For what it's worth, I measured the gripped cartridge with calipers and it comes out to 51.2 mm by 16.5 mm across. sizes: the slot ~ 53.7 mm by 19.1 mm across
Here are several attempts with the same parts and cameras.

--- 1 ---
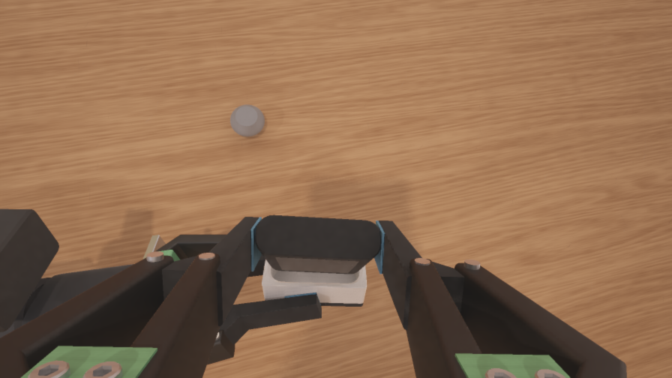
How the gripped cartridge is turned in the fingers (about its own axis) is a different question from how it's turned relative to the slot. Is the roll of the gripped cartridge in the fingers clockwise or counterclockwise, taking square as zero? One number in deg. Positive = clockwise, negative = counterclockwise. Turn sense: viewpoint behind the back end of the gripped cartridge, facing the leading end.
1.1
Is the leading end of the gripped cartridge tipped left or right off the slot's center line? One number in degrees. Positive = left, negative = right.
1.2
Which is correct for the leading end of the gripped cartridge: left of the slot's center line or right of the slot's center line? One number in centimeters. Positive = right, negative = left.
0.0

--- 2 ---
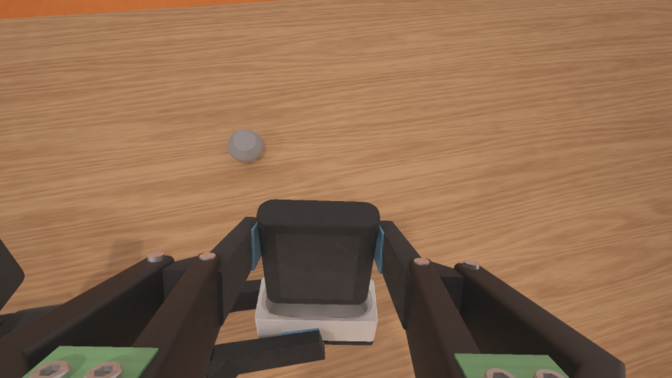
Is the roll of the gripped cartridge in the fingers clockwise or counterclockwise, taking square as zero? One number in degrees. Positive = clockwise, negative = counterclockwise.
0.0
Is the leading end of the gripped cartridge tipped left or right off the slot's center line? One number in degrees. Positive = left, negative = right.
0.0
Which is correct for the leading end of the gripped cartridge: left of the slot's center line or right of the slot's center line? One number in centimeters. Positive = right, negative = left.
0.0

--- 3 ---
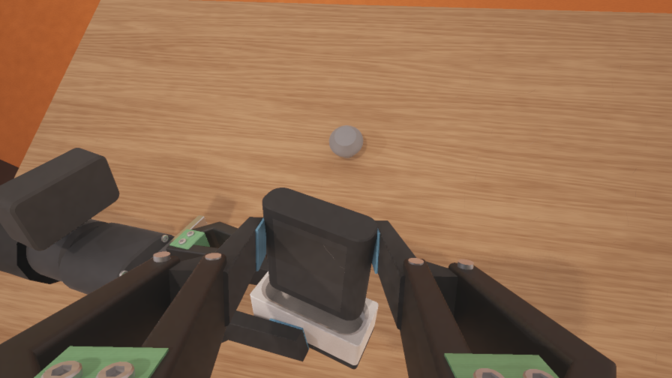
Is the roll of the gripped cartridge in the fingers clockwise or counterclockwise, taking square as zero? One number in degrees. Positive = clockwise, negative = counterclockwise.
26.1
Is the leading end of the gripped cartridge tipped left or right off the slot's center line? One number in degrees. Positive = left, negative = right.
0.7
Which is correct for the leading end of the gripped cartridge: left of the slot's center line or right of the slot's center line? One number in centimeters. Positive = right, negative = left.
0.1

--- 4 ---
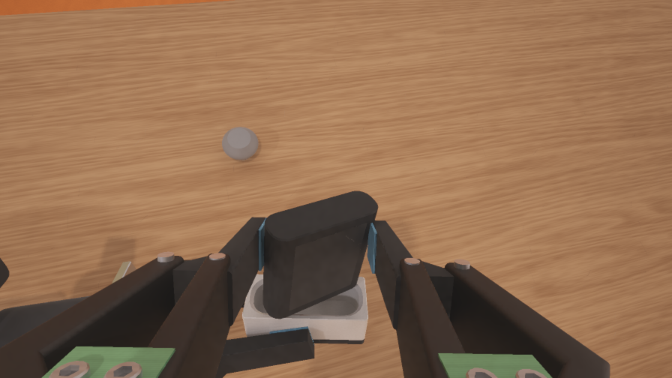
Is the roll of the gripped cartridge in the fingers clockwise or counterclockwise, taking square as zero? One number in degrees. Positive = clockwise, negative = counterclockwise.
-31.2
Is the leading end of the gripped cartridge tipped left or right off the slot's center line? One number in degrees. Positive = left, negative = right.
5.6
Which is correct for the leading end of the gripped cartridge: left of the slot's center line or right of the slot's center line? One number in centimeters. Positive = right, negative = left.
0.3
